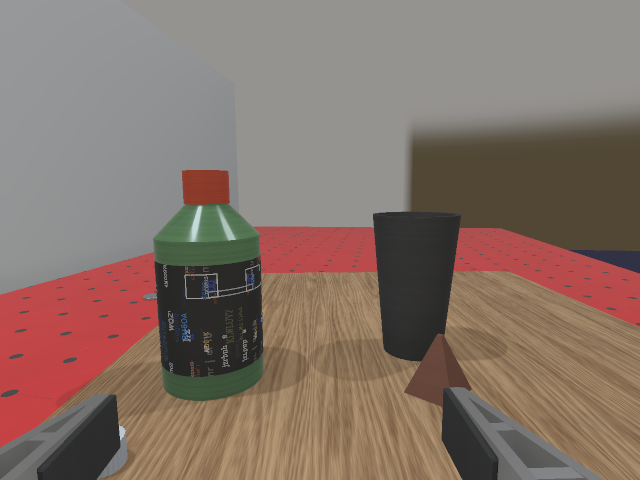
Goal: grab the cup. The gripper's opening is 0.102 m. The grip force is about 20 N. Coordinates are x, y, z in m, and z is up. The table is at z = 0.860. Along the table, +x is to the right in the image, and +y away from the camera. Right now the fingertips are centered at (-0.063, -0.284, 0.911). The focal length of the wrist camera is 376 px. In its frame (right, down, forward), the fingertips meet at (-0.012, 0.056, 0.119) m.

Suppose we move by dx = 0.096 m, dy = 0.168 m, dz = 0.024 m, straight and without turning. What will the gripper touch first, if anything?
Nothing
